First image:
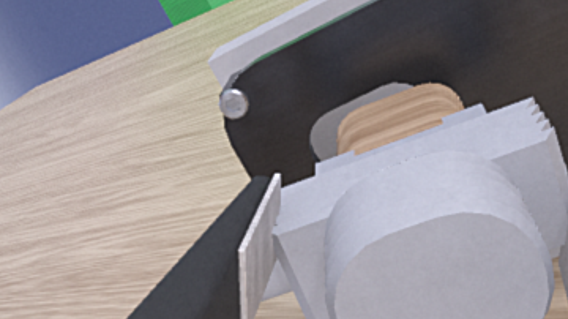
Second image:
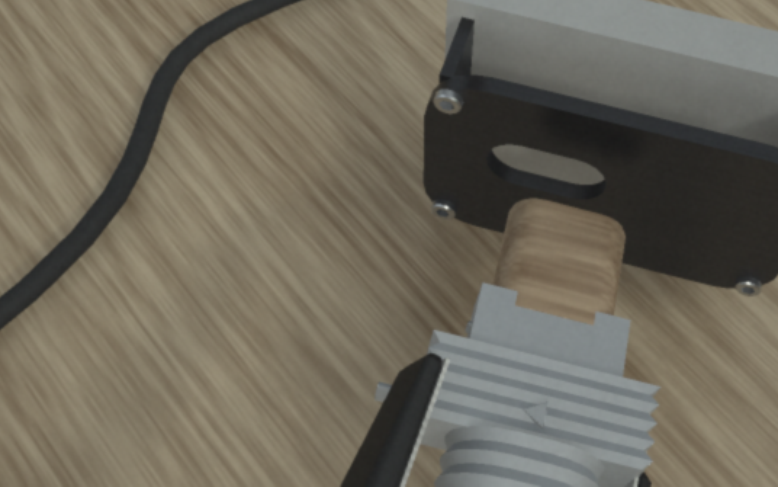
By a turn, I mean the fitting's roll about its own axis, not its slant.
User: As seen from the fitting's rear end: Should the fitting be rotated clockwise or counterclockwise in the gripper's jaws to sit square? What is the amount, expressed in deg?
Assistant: 21° clockwise
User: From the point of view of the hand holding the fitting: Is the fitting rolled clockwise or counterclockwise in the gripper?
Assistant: counterclockwise
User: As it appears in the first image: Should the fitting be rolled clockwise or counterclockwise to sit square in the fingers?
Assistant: clockwise
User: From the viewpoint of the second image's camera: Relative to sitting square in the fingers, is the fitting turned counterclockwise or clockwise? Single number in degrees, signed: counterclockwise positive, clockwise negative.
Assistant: 21
